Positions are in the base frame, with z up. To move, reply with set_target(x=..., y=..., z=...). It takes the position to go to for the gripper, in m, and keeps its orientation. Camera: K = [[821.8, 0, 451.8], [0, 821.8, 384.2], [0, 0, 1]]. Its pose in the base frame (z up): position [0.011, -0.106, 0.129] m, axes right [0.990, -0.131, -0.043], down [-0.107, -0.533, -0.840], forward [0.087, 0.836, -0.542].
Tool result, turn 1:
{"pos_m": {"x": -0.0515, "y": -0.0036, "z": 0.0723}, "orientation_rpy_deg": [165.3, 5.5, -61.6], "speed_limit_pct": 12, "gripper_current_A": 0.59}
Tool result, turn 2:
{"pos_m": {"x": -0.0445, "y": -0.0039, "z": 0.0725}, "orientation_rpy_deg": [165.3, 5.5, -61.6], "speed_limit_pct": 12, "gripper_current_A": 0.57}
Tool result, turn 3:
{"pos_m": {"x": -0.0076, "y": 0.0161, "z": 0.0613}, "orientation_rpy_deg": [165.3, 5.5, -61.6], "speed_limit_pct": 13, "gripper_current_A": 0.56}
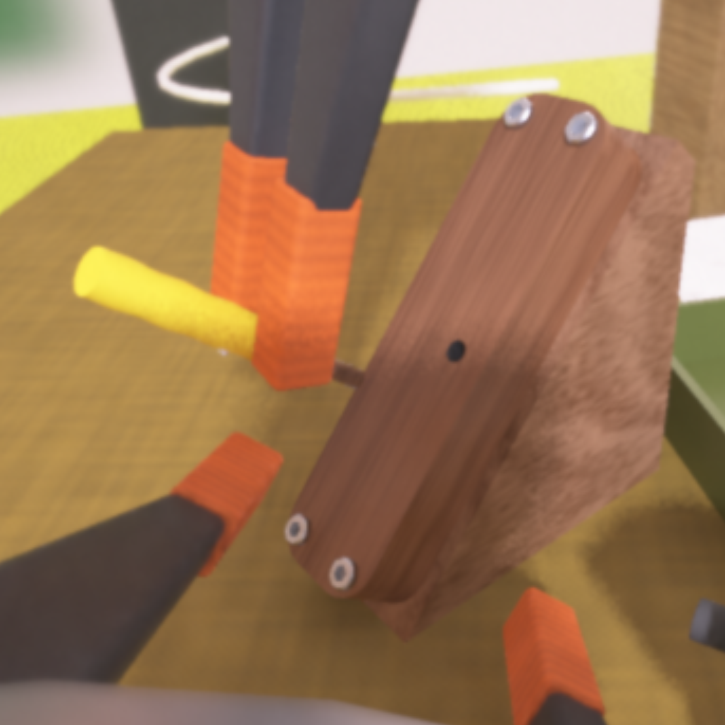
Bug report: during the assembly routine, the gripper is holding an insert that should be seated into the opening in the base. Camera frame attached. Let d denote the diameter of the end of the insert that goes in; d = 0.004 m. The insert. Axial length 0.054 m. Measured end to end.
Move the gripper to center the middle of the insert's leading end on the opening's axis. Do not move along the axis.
set_target(x=0.0050, y=0.0126, z=0.0712)

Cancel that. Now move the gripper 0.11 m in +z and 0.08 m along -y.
set_target(x=-0.0076, y=-0.0639, z=0.1713)
